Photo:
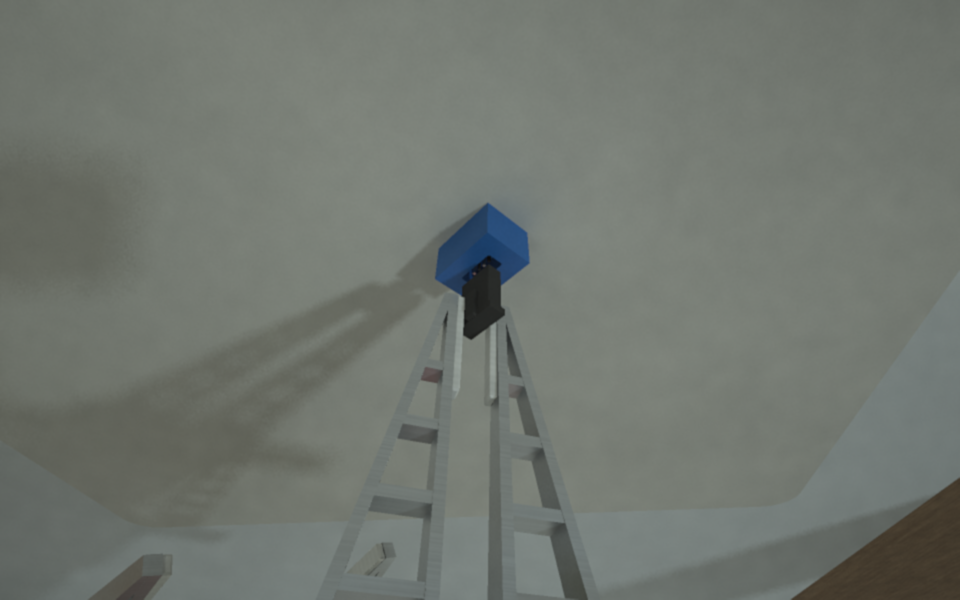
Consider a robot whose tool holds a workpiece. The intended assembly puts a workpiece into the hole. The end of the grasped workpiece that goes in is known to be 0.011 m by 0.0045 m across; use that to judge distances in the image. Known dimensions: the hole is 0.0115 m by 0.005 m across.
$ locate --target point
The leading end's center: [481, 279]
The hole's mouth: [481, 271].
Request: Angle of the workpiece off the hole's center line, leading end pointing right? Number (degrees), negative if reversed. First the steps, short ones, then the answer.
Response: Leading end at [481, 279]
10 mm back along its center line: [480, 305]
If it were straight, that would be at [480, 305]
The difference has a component of 0.1 px right
At about 3.93 px/mm, that's 0.1 / 3.93 = 0.0 mm
Its back end leans asin(0.0 / 10) = 0° that way
Final answer: 0
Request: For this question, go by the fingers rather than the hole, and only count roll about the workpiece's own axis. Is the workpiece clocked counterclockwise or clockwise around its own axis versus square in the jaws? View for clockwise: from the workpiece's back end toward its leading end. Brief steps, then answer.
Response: Across its leading end, its midline runs from [474, 274] to [487, 283]
Square in the fingers, that would run from [473, 277] to [489, 281]
So it's rolled about 24° clockwise
Final answer: Clockwise
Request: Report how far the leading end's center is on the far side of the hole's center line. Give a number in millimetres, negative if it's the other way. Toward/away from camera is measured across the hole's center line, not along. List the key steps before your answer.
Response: Leading end at [481, 279], hole at [481, 271]
Gap along the axis ≈ 3.2 mm
Pushed straight in, it lands at [481, 271]
Its miss has a component of 0.0 px away from the camera
Scale that way ≈ 2.75 px/mm
Offset = 0.0 / 2.75 = 0.0 mm
Final answer: 0.0
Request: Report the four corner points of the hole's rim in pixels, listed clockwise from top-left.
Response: [461, 278], [488, 254], [502, 264], [474, 287]
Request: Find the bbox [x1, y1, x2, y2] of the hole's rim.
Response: [461, 254, 502, 287]
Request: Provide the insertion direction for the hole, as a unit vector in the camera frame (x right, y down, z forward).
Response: [0.02, -0.70, 0.71]
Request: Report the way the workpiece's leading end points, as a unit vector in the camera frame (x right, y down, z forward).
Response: [0.02, -0.70, 0.71]
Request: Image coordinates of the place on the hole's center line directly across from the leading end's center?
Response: [481, 279]
